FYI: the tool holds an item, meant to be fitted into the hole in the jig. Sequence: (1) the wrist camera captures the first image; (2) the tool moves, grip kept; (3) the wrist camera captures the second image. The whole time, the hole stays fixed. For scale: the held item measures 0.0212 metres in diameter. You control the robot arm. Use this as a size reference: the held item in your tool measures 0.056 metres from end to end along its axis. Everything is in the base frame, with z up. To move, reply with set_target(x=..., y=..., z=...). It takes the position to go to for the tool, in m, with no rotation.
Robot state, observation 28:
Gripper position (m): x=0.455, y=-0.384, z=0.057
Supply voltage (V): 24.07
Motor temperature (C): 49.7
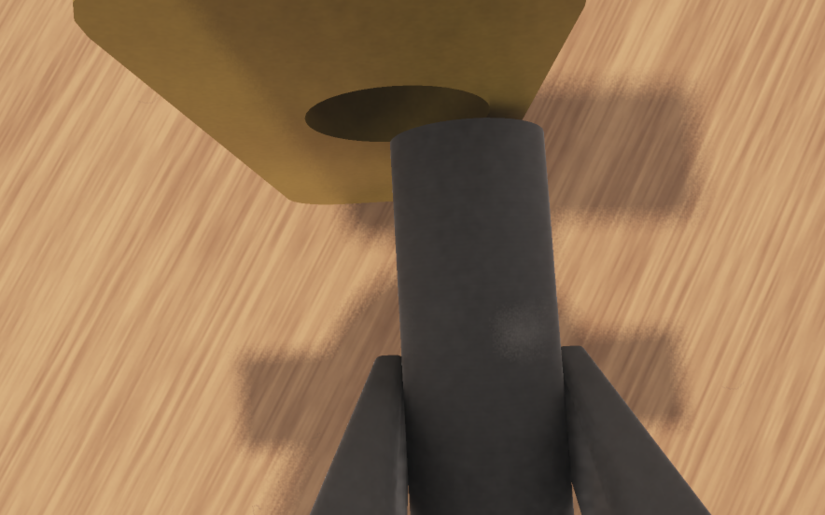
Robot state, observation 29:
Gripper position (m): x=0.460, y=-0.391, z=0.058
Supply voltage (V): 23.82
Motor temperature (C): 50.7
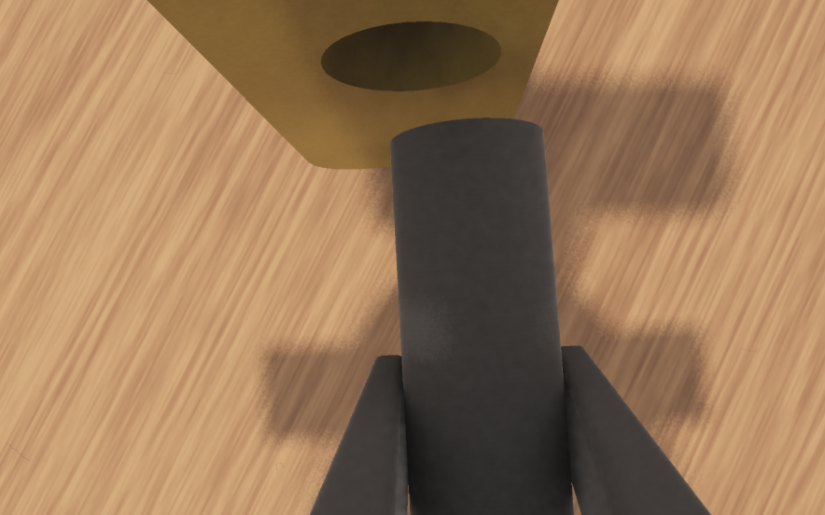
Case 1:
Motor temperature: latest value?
50.7 C

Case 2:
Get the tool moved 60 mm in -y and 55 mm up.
set_target(x=0.460, y=-0.451, z=0.113)
